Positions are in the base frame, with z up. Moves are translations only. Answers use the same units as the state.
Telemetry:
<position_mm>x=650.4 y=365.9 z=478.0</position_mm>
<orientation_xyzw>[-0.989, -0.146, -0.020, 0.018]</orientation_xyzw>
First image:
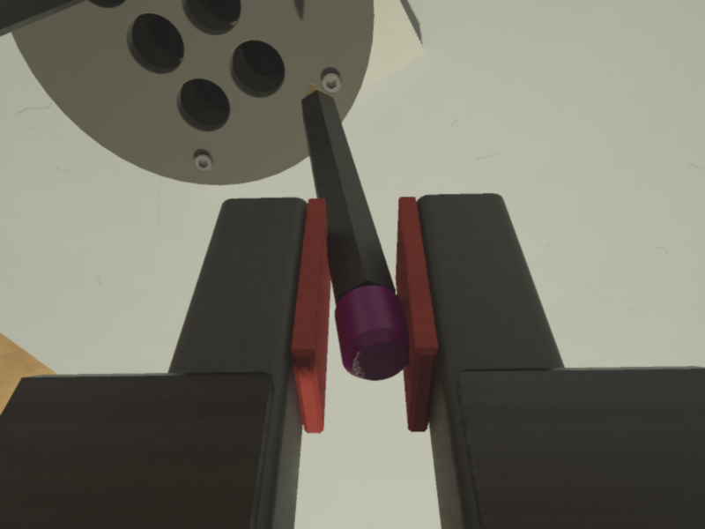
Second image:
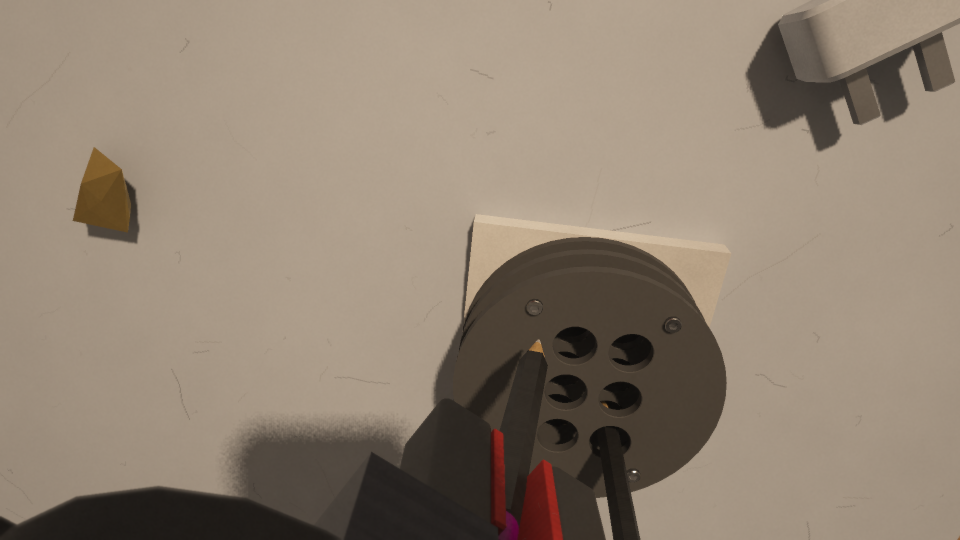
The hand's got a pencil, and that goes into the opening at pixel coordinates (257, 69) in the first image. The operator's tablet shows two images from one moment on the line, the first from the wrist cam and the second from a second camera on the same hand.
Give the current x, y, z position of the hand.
x=650.4 y=365.9 z=478.0
